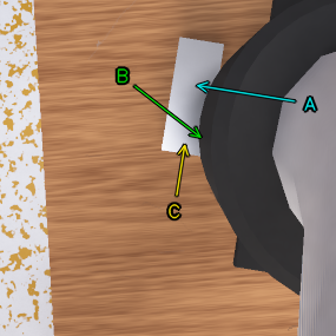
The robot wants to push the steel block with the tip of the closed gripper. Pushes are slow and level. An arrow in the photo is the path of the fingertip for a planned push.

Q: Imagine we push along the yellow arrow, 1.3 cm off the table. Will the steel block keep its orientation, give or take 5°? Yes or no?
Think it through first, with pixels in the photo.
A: The push goes from (176, 195) to (184, 145).
In the photo, it goes mostly up.
The center of mass is at (191, 97).
The push's line passes through the center of mass.
Pushing up, through the center of mass, slides it with almost no turn.
Answer: Yes
